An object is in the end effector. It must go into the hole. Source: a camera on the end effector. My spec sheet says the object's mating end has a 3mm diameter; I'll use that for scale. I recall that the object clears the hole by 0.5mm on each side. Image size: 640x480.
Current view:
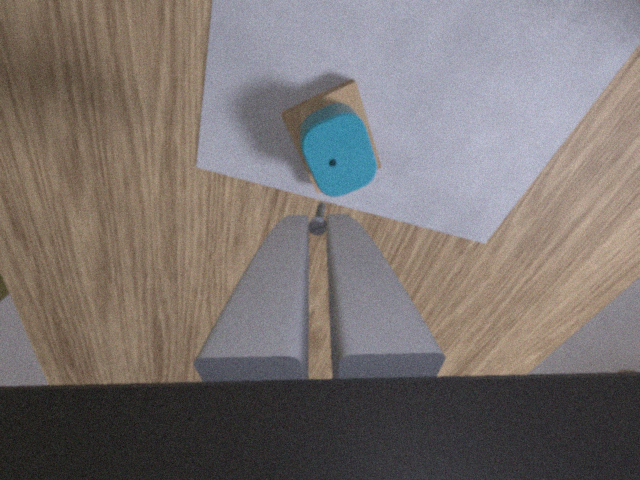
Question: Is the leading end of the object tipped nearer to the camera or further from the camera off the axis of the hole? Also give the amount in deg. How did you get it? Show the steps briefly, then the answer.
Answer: Leading end at (321, 205)
10 mm back along its center line: (319, 217)
If it were straight, that would be at (323, 219)
The difference has a component of 2.4 px nearer to the camera
At about 2.52 px/mm, that's 2.4 / 2.52 = 1.0 mm
Its back end leans asin(1.0 / 10) = 6° that way, so its leading end points further from the camera
Final answer: 6 degrees further
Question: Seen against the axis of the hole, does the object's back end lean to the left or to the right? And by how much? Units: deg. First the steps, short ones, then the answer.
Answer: Leading end at (321, 205)
10 mm back along its center line: (319, 217)
If it were straight, that would be at (323, 219)
The difference has a component of 4.2 px to the left
At about 2.92 px/mm, that's 4.2 / 2.92 = 1.4 mm
Its back end leans asin(1.4 / 10) = 8° that way, so its leading end points to the right
Final answer: 8 degrees left
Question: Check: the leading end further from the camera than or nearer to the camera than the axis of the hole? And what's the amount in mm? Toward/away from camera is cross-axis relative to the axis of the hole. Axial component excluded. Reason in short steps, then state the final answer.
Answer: Leading end at (321, 205), hole at (332, 162)
Gap along the axis ≈ 45.0 mm
Pushed straight in, it lands at (314, 162)
Its miss has a component of 4.3 px nearer to the camera
Scale that way ≈ 1.94 px/mm
Offset = 4.3 / 1.94 = 2.2 mm
Final answer: 2.2 mm nearer
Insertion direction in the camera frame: [-0.07, -0.57, 0.82]
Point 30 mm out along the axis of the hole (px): (340, 188)
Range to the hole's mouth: 15.1 cm
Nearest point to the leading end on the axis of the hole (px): (345, 205)
